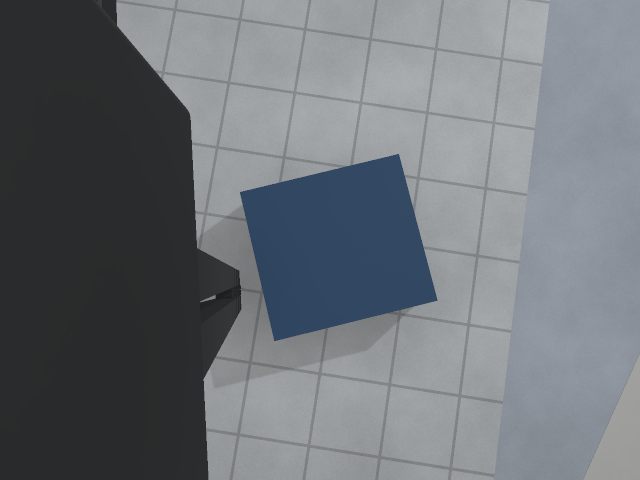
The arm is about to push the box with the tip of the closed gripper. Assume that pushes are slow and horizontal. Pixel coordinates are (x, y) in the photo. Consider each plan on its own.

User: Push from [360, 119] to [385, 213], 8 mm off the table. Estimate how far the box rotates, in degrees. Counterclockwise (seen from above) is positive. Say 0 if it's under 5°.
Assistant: -28

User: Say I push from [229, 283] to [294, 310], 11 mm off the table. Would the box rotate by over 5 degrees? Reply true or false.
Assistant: true

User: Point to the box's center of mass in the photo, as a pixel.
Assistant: [336, 247]

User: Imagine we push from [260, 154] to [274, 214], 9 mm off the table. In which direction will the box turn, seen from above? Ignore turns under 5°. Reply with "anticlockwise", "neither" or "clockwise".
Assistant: anticlockwise

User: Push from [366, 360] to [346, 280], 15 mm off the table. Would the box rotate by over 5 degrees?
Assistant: No

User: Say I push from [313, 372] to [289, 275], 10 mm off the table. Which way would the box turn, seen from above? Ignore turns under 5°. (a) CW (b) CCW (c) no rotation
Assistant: a

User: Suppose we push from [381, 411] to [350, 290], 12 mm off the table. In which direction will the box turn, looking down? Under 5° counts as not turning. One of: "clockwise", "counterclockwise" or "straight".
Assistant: straight

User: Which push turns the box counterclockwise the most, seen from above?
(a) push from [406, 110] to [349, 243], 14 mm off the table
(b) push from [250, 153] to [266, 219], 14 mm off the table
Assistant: (b)

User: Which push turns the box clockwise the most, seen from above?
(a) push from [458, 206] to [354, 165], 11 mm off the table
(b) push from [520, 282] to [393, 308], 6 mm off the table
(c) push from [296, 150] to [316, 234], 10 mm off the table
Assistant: (b)

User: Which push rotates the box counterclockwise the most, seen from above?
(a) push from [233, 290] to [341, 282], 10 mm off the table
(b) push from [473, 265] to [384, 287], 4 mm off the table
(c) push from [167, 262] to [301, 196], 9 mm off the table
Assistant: (a)
